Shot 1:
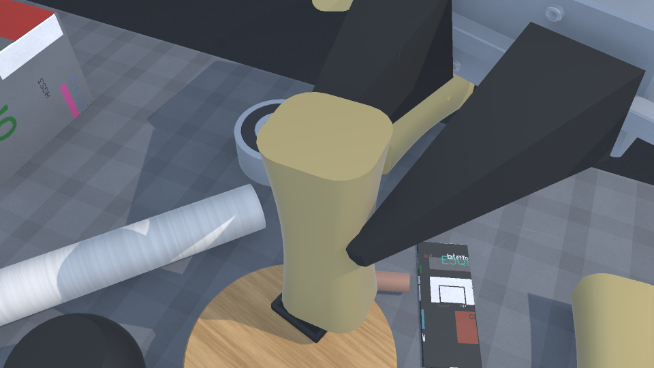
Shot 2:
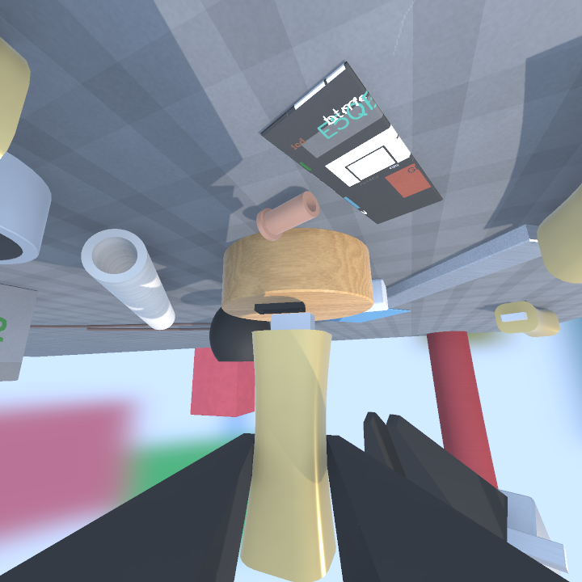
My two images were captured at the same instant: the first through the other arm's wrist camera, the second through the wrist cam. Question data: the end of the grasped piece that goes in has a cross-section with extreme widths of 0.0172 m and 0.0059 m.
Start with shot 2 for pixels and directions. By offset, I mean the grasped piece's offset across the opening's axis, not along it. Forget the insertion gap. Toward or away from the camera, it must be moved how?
Away from the camera
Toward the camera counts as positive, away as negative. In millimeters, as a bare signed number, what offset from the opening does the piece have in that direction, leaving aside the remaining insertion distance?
9
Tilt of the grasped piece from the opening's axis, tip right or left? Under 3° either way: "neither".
neither
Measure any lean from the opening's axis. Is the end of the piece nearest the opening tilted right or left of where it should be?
right
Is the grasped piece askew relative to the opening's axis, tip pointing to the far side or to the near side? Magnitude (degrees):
near side, 0.3°
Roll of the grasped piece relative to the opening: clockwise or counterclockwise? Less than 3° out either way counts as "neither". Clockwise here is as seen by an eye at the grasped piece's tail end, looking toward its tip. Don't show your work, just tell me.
counterclockwise
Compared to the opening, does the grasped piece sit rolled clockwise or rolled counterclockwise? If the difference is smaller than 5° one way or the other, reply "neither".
counterclockwise
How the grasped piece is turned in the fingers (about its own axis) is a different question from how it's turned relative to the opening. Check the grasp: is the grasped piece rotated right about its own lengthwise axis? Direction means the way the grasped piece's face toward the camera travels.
no
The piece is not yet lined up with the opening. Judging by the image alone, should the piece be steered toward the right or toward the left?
Toward the left
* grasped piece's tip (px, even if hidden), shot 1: (330, 302)
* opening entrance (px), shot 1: (302, 311)
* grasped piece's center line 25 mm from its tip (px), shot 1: (329, 263)
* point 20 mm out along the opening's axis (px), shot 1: (300, 282)
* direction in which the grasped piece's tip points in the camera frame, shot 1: [0.02, 0.67, 0.74]
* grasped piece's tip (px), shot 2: (292, 314)
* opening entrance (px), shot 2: (280, 311)
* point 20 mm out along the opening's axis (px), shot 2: (281, 357)
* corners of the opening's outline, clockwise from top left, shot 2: (259, 310), (299, 309), (300, 311), (263, 313)
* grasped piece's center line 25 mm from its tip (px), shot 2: (291, 377)
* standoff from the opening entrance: 3 mm
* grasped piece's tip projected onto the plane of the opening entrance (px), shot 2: (292, 307)
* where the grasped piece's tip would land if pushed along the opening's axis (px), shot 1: (330, 307)
